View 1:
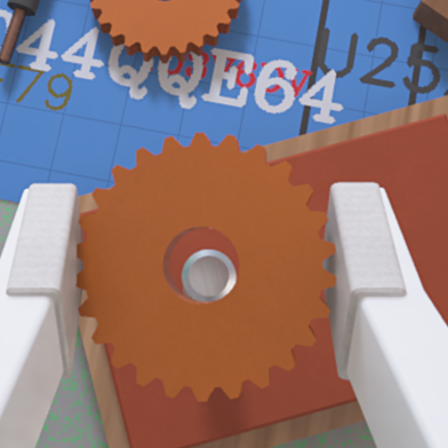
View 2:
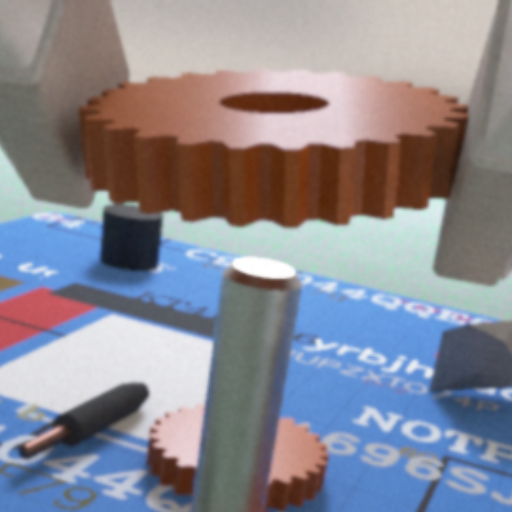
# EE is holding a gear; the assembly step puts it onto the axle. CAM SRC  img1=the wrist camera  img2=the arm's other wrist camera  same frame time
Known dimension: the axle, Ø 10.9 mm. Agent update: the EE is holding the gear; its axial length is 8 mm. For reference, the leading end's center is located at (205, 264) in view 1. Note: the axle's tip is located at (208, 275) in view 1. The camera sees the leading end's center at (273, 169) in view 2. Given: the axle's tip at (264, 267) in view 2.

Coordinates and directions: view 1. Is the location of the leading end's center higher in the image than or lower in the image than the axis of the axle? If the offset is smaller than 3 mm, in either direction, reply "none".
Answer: none
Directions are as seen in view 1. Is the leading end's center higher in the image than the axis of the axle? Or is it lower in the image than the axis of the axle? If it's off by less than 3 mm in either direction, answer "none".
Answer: none
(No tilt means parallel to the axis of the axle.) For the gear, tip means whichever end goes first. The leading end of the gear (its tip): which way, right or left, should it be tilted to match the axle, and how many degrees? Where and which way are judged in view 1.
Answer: Left, 7°
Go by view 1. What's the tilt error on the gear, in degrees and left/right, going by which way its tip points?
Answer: 7° right
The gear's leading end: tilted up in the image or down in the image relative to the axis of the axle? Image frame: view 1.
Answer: Up
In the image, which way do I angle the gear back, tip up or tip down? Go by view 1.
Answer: Tip down
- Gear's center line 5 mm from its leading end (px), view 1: (202, 265)
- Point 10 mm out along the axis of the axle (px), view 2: (275, 191)
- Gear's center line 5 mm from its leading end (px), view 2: (274, 129)
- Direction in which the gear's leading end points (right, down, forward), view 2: [-0.01, 0.85, 0.53]
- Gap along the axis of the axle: 13 mm
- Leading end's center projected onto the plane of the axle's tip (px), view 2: (259, 265)
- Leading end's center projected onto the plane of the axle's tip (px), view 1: (205, 272)
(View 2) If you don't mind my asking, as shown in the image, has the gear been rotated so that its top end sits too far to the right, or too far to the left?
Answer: Its top end sits 8° too far to the left.
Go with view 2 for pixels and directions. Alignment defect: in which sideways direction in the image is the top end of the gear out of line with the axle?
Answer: Left
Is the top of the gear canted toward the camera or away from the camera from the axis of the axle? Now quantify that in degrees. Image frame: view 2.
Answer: 6° toward
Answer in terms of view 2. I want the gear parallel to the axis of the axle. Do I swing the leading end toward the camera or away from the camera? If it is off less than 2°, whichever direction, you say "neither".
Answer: Toward
